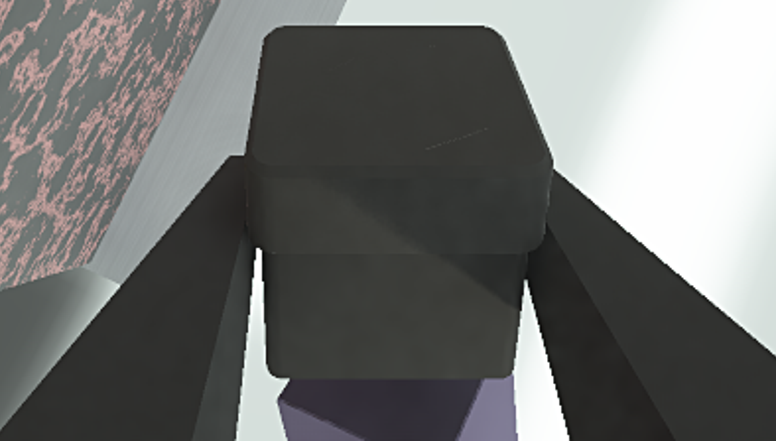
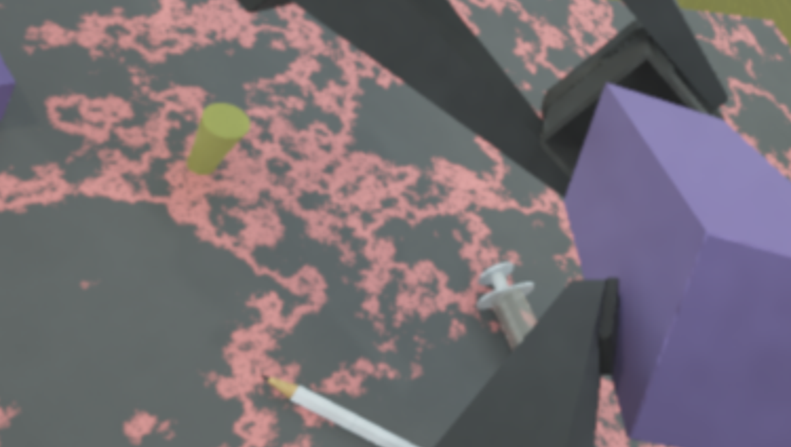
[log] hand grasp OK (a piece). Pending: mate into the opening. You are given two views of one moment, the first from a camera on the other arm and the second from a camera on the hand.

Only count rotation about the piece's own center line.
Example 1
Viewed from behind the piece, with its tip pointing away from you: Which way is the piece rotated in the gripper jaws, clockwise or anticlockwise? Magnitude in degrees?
clockwise, 21°
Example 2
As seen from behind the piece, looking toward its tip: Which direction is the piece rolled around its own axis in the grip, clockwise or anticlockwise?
clockwise
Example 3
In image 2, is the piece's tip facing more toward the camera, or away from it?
away
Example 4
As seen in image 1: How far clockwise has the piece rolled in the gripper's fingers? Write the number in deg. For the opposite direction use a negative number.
-21
